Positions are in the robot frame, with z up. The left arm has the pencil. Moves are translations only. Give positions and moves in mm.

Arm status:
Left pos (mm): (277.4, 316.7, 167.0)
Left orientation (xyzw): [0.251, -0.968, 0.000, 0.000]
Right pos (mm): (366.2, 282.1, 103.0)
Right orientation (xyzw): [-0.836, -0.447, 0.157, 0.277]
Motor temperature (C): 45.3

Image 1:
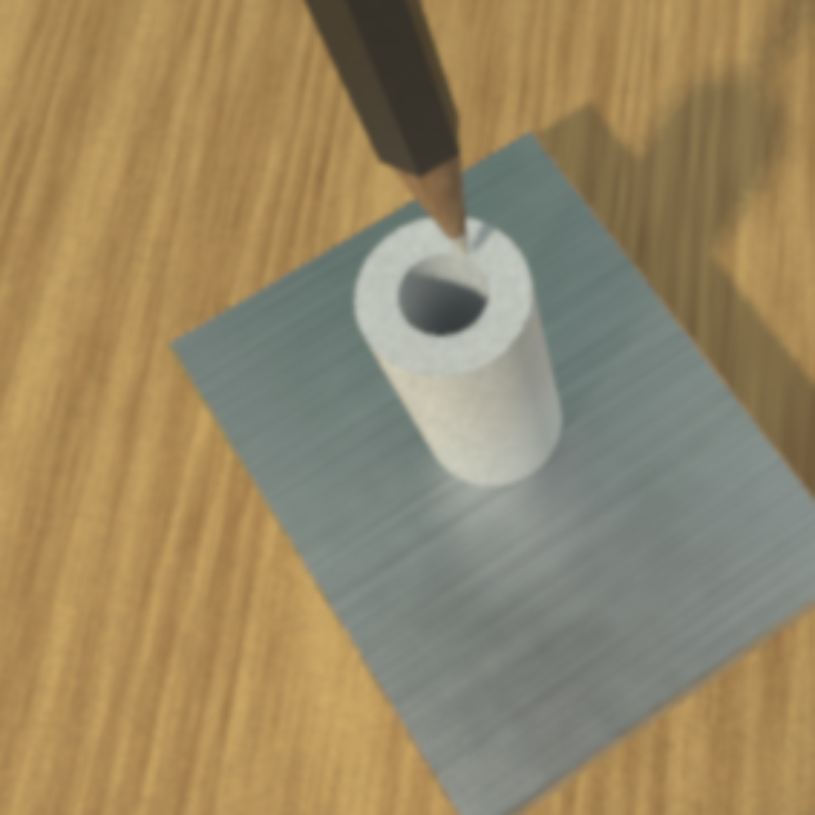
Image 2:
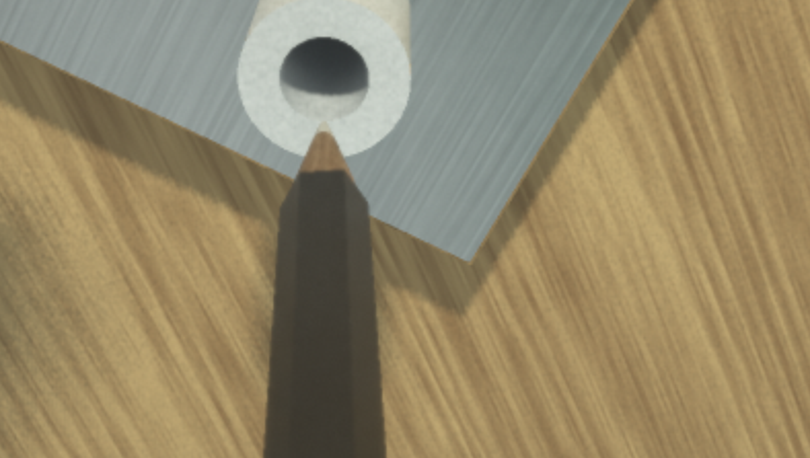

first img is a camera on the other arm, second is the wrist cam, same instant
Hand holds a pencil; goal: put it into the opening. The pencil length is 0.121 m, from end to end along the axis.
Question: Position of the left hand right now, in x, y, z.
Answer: (277.4, 316.7, 167.0)

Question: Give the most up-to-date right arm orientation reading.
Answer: [-0.836, -0.447, 0.157, 0.277]
